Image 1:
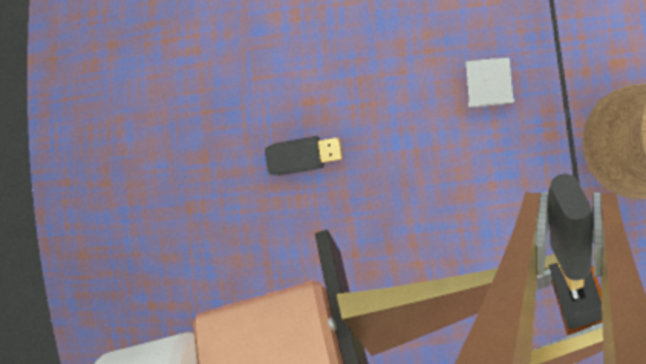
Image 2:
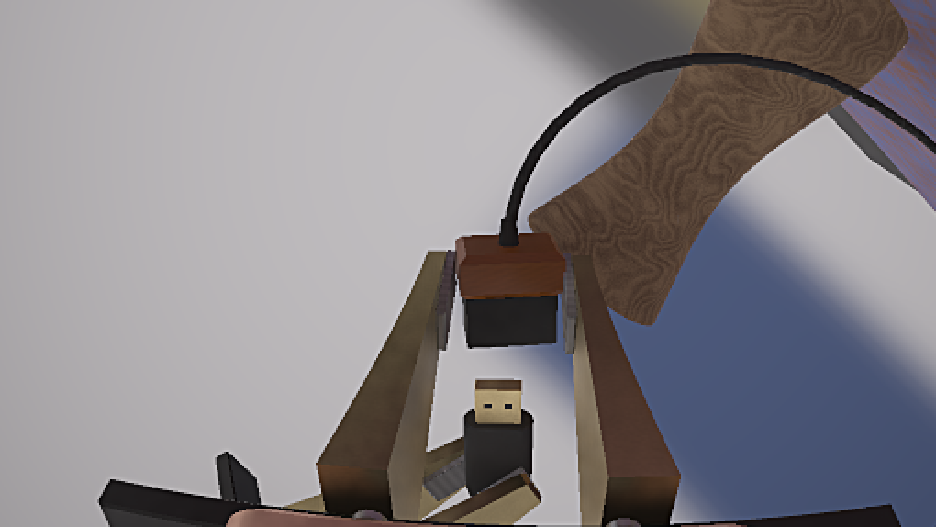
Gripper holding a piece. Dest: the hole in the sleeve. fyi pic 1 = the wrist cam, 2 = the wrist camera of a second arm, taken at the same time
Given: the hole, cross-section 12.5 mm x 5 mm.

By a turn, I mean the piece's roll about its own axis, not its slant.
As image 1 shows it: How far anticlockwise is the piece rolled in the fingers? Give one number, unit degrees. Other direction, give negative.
+24

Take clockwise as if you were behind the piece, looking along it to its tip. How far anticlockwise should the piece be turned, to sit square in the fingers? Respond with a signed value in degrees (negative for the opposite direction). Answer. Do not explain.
-24

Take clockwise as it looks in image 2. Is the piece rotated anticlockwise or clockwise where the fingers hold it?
Clockwise
